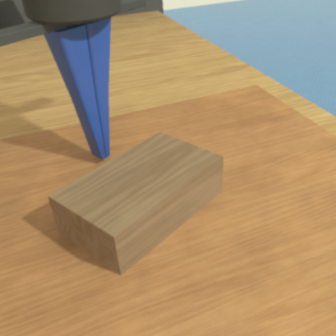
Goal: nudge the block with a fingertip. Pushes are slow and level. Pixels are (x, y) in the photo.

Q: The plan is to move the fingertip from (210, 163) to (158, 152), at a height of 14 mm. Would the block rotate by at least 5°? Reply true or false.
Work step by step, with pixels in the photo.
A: In the photo, it goes mostly left.
The center of mass is at (143, 193).
The push's line passes above the center of mass.
Pushing left, above the center of mass, turns it counterclockwise.
Answer: true
